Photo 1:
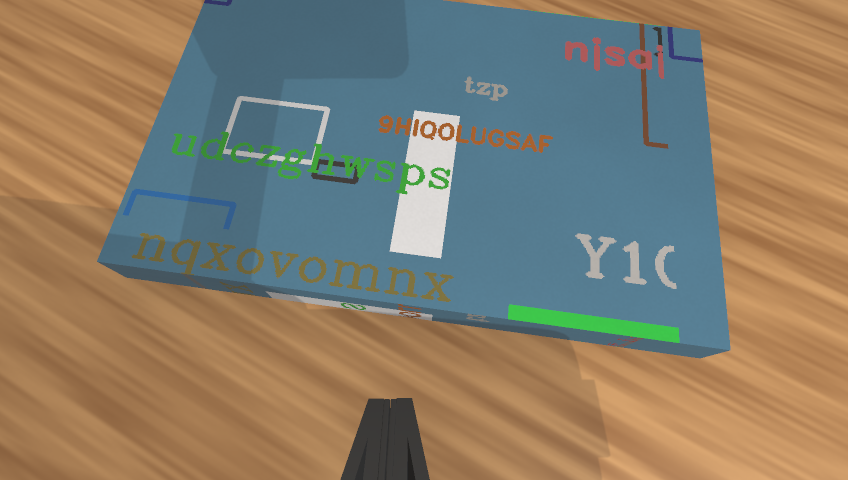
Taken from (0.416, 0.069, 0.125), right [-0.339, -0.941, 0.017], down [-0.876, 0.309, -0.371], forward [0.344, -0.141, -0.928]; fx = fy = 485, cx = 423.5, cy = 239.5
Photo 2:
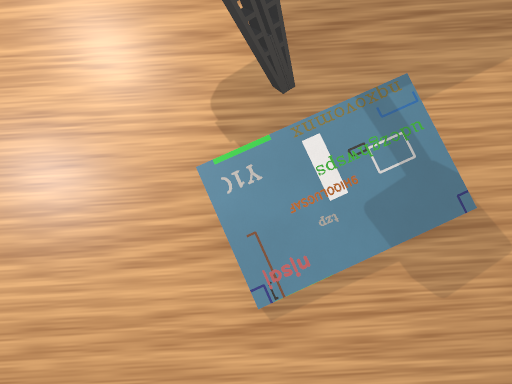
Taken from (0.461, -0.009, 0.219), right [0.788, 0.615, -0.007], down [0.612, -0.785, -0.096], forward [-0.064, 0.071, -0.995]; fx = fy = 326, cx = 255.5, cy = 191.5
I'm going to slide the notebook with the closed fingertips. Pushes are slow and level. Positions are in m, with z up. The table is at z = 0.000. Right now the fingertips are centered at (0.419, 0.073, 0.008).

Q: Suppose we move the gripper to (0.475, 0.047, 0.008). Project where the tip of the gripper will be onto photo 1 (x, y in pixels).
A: (417, 184)

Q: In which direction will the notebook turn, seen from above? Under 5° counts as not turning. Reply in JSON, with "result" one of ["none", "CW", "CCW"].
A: {"result": "none"}
